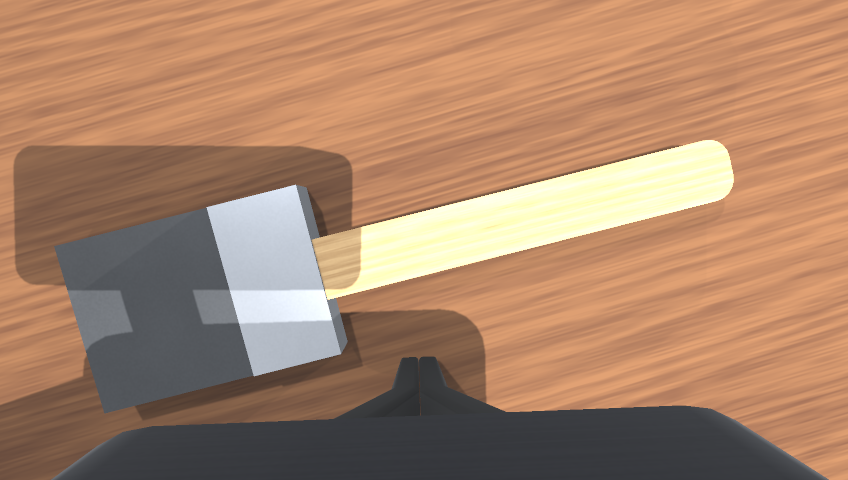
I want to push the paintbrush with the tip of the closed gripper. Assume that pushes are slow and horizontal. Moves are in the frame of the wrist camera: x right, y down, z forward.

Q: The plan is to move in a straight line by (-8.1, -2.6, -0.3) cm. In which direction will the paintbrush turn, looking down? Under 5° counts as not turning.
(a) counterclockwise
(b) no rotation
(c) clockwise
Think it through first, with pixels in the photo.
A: The push goes from (419, 387) to (151, 305).
In the photo, it goes mostly left.
The center of mass is at (335, 264).
The push's line passes below the center of mass.
Pushing left, below the center of mass, turns it clockwise.
Answer: c

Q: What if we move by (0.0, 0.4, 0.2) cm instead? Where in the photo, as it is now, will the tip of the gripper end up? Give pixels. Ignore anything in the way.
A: (419, 398)
